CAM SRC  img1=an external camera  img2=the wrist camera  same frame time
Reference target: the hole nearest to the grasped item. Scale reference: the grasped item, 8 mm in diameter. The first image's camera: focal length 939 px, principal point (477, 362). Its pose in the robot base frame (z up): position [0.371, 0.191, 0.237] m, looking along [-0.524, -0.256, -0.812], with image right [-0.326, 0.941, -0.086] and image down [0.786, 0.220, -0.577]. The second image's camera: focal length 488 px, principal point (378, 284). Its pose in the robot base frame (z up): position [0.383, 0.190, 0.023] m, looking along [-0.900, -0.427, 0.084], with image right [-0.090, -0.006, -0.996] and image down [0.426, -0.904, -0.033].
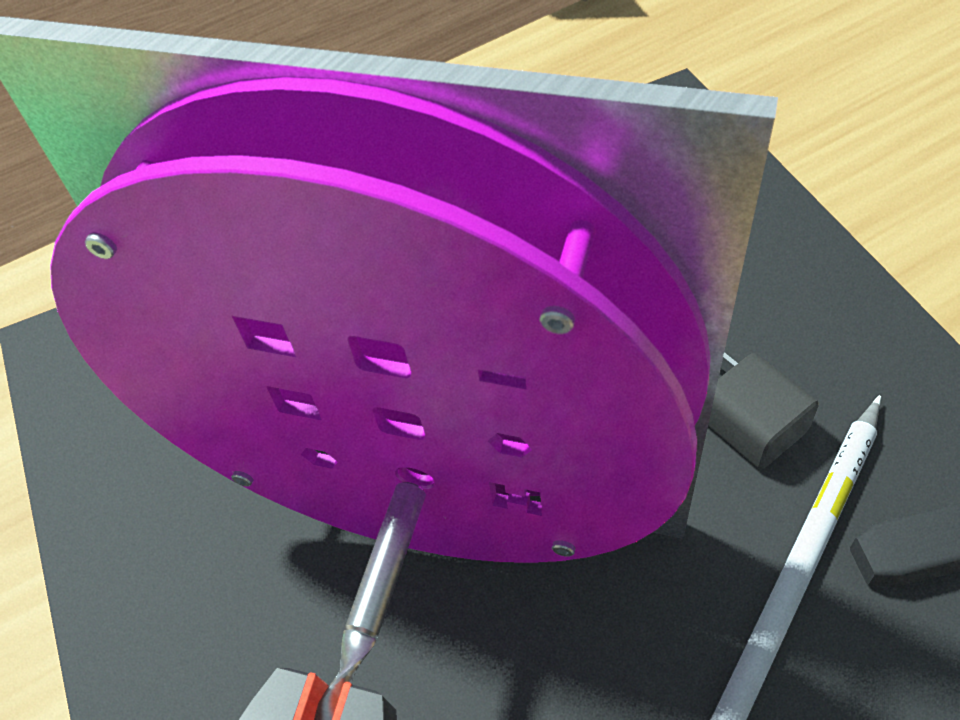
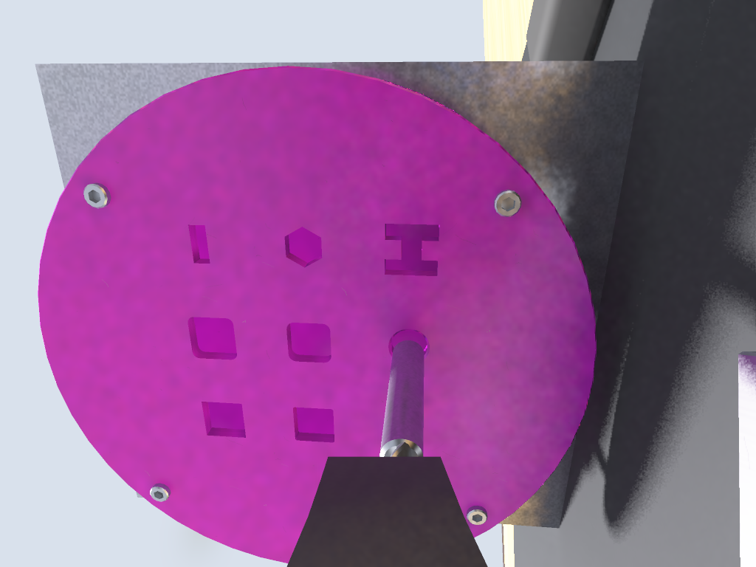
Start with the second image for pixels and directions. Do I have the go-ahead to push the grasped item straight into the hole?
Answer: Yes. It's lined up and straight, so guide it straight in.
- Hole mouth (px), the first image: (415, 478)
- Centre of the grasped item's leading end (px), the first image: (411, 488)
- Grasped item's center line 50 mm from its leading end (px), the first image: (344, 680)
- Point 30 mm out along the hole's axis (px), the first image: (377, 586)
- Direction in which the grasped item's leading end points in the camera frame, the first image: [0.27, -0.80, 0.54]
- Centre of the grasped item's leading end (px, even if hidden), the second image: (408, 352)
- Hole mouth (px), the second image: (408, 347)
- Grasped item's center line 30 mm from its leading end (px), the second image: (403, 427)
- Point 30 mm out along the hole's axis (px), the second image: (404, 418)
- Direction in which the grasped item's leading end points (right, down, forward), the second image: [0.09, -0.37, 0.92]
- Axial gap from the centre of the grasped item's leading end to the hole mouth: 3 mm
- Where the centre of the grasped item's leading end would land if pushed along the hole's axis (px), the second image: (408, 347)
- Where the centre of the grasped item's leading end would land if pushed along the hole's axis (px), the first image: (415, 478)
